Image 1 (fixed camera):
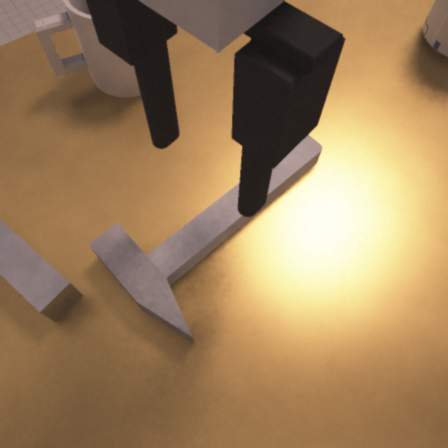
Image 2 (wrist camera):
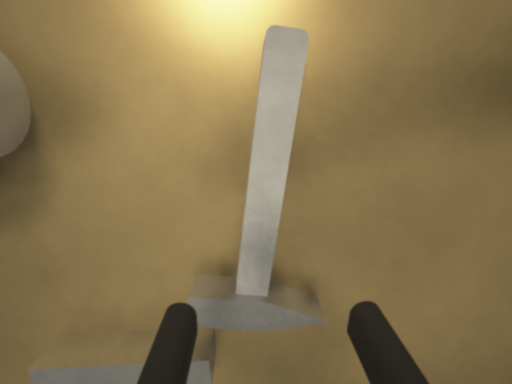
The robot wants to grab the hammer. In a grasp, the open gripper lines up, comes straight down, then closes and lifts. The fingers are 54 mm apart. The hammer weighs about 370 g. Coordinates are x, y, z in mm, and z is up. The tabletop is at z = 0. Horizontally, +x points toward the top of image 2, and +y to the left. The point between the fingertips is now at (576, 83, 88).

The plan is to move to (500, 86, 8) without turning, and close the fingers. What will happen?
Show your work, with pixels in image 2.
Open fingertips: (220, 316) and (292, 316)
Their height above the table: 8 mm
Way in: a finger hits the hammer at (209, 325).
Answer: A finger hits the hammer on the way in.
